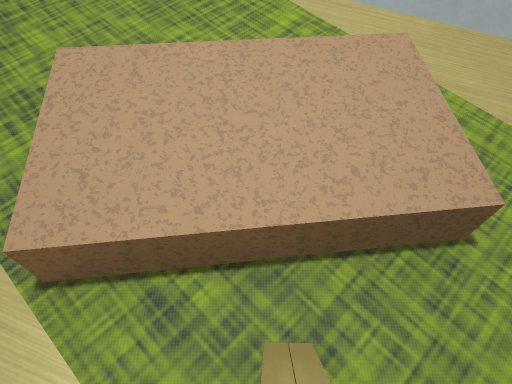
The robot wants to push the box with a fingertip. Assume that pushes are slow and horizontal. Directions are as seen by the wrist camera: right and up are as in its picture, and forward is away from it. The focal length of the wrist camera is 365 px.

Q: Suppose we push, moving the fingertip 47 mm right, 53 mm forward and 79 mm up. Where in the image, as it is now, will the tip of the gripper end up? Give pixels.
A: [379, 137]

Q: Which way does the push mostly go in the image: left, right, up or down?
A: up

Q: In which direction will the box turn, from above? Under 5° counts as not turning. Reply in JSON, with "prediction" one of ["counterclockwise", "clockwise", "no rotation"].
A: {"prediction": "counterclockwise"}

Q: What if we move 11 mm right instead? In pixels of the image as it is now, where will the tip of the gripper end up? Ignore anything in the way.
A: [323, 367]
